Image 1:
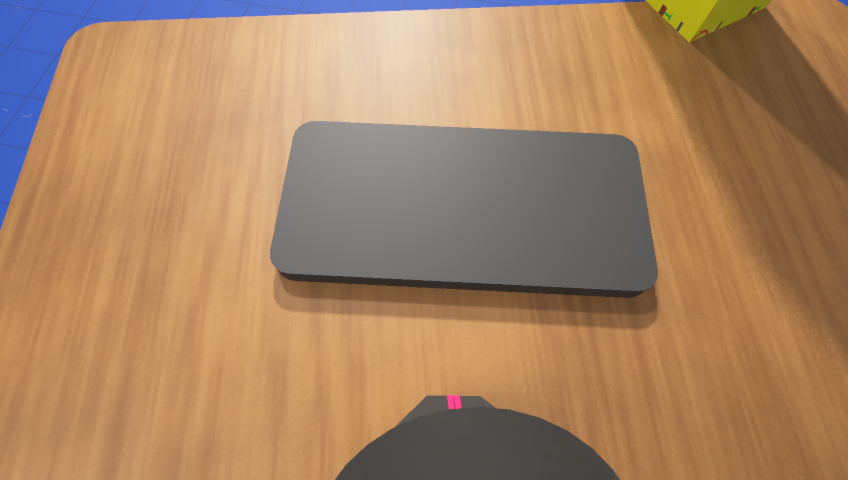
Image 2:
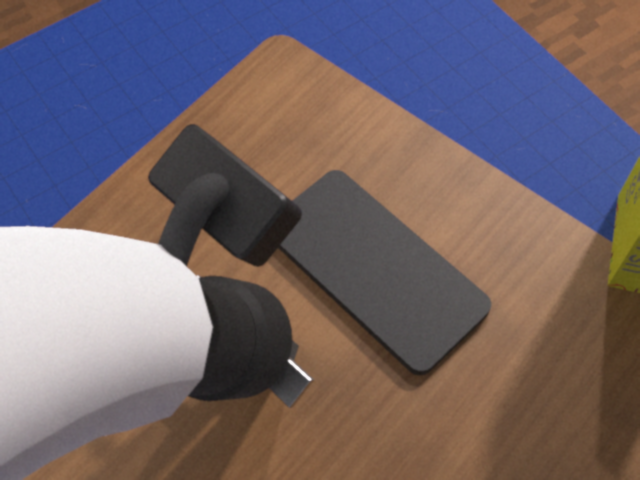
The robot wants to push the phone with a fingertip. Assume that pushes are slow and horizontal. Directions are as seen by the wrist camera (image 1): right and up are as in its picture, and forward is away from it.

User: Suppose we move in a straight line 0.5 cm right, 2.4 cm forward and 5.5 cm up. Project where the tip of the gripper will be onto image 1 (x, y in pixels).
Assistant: (461, 236)

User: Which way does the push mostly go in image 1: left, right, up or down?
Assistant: up

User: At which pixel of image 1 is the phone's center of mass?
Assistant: (462, 204)

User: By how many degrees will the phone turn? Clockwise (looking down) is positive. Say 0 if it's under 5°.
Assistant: 0

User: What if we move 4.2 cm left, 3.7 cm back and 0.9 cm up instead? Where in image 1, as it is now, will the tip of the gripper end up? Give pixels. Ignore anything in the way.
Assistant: (286, 427)

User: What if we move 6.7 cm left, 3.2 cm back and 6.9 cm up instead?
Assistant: (189, 175)
